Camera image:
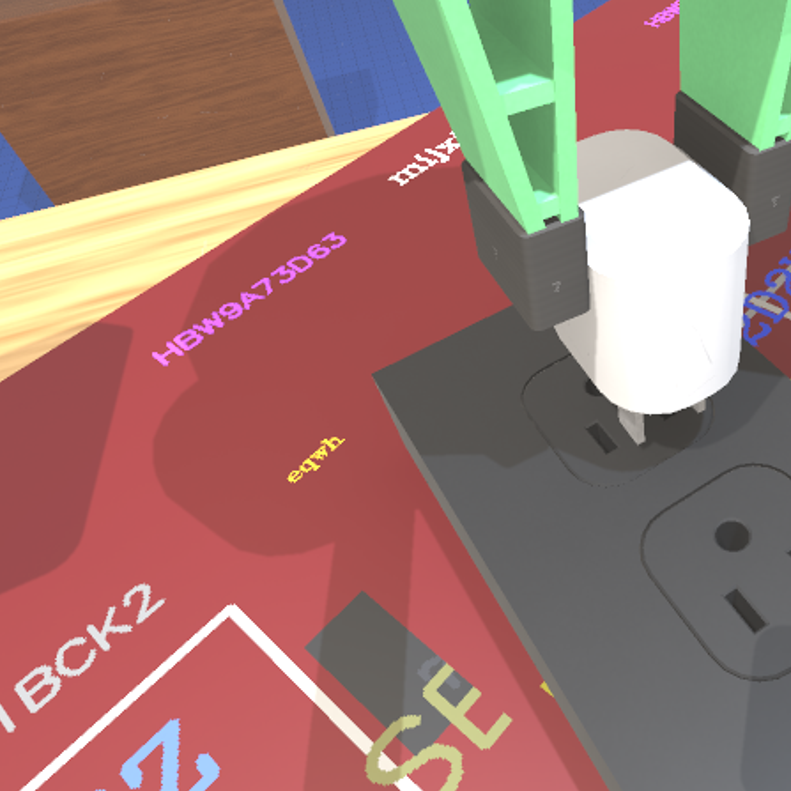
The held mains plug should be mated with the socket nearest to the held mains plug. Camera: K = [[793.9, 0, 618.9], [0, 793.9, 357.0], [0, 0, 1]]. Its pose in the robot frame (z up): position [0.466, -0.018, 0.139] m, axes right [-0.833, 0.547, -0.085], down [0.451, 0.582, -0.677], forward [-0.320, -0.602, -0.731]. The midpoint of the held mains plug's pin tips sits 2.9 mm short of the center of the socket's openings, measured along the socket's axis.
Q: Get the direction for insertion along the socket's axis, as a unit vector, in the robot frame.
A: [0.00, 0.00, -1.00]

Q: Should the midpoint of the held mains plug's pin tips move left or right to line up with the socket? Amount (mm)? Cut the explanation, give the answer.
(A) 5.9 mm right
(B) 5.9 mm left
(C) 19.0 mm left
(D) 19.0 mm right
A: B

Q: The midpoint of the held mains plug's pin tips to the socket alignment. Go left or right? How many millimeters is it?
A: left, 5.9 mm

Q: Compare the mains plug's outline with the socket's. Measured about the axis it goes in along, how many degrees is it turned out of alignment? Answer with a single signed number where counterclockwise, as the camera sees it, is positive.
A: -2.9 degrees

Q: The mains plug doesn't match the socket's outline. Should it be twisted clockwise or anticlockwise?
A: anticlockwise

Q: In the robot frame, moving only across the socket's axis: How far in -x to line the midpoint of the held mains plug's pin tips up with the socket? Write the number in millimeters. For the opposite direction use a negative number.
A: -4.2

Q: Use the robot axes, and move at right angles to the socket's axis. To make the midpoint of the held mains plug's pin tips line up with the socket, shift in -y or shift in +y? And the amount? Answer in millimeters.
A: -y, 4.7 mm

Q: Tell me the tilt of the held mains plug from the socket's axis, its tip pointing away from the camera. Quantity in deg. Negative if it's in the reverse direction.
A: 1.2

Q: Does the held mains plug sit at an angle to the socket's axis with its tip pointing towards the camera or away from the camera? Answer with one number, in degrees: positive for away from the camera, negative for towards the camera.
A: 1.2

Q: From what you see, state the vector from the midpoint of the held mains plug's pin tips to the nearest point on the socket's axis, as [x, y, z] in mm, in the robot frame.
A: [4.2, -4.7, 0.0]

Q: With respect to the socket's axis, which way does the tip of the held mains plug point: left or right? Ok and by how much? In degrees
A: left, 1.1°

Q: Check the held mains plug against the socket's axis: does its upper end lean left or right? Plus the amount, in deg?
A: right, 1.1°

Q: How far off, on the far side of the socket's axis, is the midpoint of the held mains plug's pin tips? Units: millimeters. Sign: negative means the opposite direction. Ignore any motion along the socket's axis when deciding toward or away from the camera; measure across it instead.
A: -2.1

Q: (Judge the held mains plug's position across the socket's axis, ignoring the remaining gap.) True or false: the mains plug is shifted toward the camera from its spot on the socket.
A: True
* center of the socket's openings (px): [615, 402]
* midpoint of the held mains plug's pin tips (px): [647, 397]
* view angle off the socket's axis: 39.8°
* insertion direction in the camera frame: [0.09, 0.68, 0.73]
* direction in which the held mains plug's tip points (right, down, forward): [0.06, 0.66, 0.75]
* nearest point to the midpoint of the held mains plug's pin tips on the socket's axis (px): [614, 392]
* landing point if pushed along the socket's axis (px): [648, 407]
